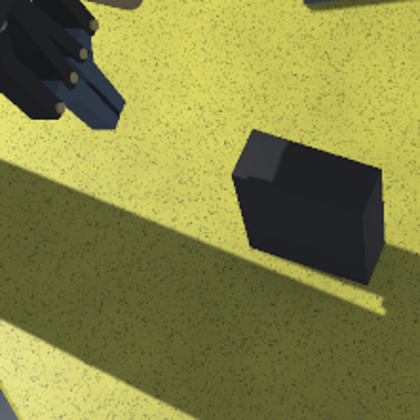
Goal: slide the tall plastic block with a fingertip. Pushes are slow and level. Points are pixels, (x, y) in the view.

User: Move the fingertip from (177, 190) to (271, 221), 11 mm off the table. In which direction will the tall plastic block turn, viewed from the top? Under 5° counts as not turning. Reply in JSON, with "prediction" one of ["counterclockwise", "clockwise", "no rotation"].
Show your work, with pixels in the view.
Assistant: In the view, it goes mostly right.
The center of mass is at (312, 210). Projected to the push's height, it's at (316, 236).
The push's line passes through the center of mass.
Pushing right, through the center of mass, slides it with almost no turn.
Answer: {"prediction": "no rotation"}
